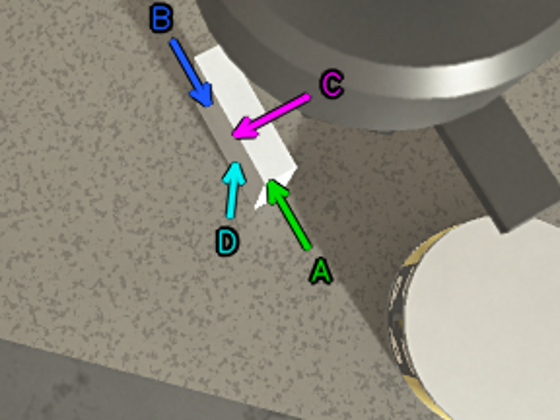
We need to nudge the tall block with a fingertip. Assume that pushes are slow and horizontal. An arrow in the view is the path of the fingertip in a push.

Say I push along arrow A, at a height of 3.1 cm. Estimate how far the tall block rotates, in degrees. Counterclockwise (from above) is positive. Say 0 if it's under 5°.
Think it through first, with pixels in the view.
The push goes from [307, 247] to [271, 183].
In the view, it goes mostly up.
The center of mass is at [240, 132].
The push's line passes through the center of mass.
Pushing up, through the center of mass, slides it with almost no turn.
Answer: 0
